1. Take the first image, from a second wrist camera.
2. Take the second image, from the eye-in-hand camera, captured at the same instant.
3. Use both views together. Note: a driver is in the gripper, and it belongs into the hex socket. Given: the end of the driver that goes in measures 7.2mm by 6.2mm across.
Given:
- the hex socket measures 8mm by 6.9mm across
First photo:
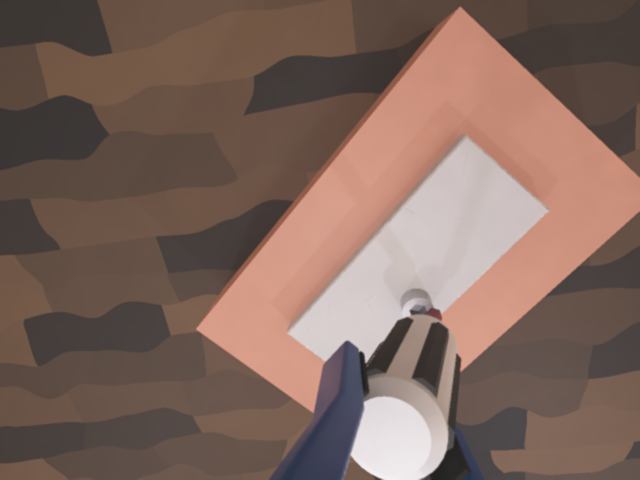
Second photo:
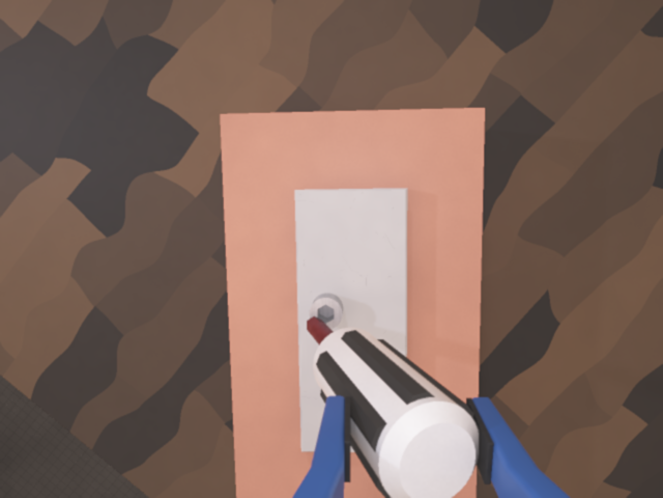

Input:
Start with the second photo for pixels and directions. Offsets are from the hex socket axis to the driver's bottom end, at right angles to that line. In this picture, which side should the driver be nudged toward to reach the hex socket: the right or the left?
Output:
It should be nudged toward the right.

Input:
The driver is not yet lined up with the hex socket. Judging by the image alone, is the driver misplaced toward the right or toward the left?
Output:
Toward the left

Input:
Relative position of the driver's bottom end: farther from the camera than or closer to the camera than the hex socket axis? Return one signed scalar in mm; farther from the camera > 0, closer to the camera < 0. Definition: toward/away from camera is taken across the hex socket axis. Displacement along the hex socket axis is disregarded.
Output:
5.1

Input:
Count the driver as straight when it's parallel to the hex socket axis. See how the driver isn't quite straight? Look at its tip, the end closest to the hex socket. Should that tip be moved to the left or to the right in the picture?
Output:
Right
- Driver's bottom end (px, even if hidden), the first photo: [433, 315]
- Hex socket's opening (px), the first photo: [418, 312]
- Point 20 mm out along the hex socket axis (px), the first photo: [425, 336]
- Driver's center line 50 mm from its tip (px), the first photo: [419, 353]
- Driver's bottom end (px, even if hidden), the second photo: [313, 324]
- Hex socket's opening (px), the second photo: [325, 314]
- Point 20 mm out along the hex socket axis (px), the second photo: [321, 327]
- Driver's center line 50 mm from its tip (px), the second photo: [352, 367]
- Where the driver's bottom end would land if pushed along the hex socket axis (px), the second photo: [314, 322]
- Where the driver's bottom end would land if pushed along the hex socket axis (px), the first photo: [433, 313]
